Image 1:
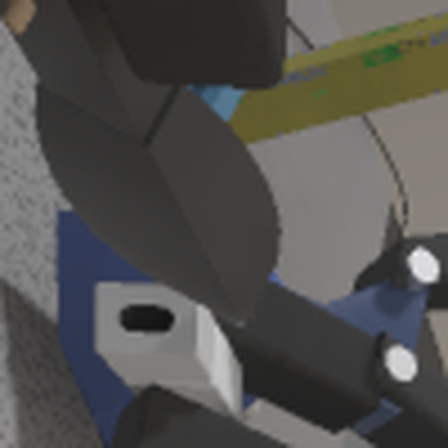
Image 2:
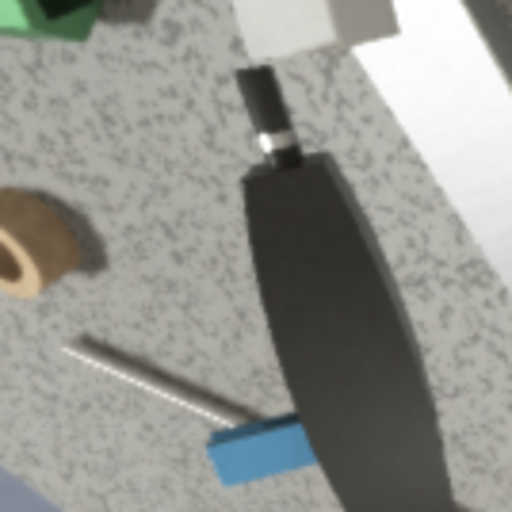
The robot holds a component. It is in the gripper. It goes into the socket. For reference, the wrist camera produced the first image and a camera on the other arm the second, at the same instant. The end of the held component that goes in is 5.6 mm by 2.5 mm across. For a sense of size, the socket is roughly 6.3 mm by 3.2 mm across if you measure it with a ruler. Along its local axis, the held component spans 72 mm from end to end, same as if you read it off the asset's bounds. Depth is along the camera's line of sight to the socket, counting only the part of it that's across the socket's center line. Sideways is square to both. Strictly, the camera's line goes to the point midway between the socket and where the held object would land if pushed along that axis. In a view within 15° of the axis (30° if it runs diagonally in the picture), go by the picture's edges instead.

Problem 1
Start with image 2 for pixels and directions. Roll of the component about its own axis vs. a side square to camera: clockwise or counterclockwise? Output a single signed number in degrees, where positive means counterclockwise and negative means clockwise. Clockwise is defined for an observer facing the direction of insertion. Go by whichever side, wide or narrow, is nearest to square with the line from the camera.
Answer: 6

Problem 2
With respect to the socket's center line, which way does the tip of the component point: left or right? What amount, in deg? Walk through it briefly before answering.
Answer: Tip at (252, 67)
30 mm back along its center line: (385, 435)
If it were straight, that would be at (373, 432)
The difference has a component of 11.0 px right
At about 11.87 px/mm, that's 11.0 / 11.87 = 0.9 mm
Its rear end leans asin(0.9 / 30) = 2° that way, so its tip points left
=> left, 2 deg

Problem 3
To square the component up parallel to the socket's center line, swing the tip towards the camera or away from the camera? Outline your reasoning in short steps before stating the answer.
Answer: Tip at (252, 67)
30 mm back along its center line: (385, 435)
If it were straight, that would be at (373, 432)
The difference has a component of 6.6 px towards the camera
At about 4.42 px/mm, that's 6.6 / 4.42 = 1.5 mm
Its rear end leans asin(1.5 / 30) = 3° that way, so its tip points away from the camera
=> towards

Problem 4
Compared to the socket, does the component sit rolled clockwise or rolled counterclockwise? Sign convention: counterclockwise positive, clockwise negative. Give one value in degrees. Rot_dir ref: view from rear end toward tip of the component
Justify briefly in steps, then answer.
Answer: Across its tip, its midline runs from (235, 70) to (270, 64)
Matched to the socket, that would run from (237, 69) to (268, 64)
So it's rolled about 27° clockwise
=> -27

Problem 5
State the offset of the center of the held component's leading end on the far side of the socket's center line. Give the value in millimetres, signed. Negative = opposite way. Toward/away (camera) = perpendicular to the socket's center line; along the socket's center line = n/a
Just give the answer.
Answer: -7.3

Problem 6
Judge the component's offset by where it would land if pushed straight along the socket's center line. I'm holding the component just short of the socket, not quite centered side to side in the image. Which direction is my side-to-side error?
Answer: Leftward.
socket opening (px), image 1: (146, 319)
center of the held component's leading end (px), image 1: (229, 309)
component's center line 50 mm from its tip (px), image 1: (71, 9)
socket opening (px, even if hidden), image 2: (330, 46)
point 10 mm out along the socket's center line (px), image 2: (367, 174)
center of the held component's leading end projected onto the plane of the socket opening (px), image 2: (251, 62)
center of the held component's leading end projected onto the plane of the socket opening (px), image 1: (230, 310)
